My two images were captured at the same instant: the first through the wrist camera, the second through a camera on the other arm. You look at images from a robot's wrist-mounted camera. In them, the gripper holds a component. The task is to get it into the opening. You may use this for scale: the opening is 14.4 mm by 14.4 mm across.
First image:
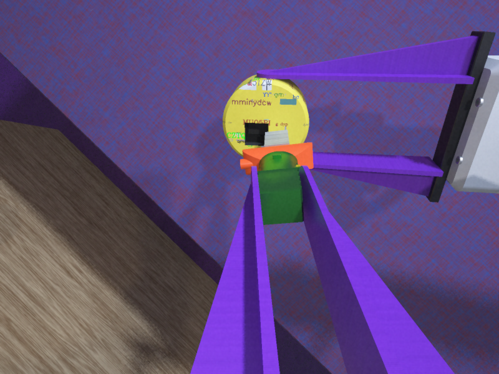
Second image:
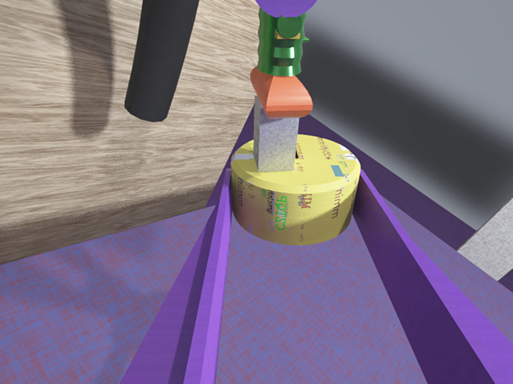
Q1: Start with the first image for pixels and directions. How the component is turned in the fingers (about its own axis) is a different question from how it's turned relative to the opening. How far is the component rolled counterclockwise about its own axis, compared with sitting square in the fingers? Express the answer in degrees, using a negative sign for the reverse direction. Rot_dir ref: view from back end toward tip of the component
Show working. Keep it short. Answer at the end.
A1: Across its tip, its midline runs from (266, 142) to (287, 140)
Square in the fingers, that would run from (266, 140) to (287, 141)
So it's rolled about 8° counterclockwise
=> 8

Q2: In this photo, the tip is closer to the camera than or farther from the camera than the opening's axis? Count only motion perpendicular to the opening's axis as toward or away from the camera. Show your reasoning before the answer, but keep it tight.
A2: The first image: tip at (277, 141), opening at (256, 134)
The second image: tip at (272, 163), opening at (279, 150)
Let g be the gap along the axis, d the offset away from the first image's camera, and s the offset to the right in the first image
s ≈ 13.2 mm
In the first image it looks 0.8 mm out along the axis: 0.34 g + 0.93 d - 0.09 s = 0.8
In the second image it looks -4.8 mm out along the axis: 0.91 g + 0.02 d - 0.41 s = -4.8
Solving: g = 0.6 mm, d = 1.9 mm
=> Farther

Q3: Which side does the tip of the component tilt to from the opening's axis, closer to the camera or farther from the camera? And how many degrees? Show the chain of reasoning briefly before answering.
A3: If it were straight, the component would be seen about 21° from end-on
It's seen about 19° from end-on
Its back end leans 21 - 19 = 2° closer to the camera, so its tip points farther from the camera
=> Farther, 2 degrees

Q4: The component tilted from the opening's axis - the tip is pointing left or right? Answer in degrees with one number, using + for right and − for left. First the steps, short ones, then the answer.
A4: Tip at (277, 141)
50 mm back along its center line: (278, 176)
If it were straight, that would be at (274, 178)
The difference has a component of 3.9 px right
At about 2.14 px/mm, that's 3.9 / 2.14 = 1.8 mm
Its back end leans asin(1.8 / 50) = 2° that way, so its tip points left
=> -2

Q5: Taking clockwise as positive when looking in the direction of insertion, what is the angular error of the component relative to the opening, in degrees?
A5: -8°

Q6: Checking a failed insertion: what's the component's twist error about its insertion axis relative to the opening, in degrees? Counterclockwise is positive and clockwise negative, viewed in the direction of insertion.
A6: 8°
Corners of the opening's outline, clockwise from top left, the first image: (244, 122), (268, 123), (267, 146), (244, 145)
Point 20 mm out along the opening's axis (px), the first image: (253, 146)
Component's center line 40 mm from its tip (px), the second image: (279, 52)
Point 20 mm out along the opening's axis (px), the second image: (281, 103)
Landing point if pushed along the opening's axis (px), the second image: (272, 164)
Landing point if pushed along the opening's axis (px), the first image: (277, 140)

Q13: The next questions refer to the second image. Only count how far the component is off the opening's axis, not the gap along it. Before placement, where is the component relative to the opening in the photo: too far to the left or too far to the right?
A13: It's too far to the left.
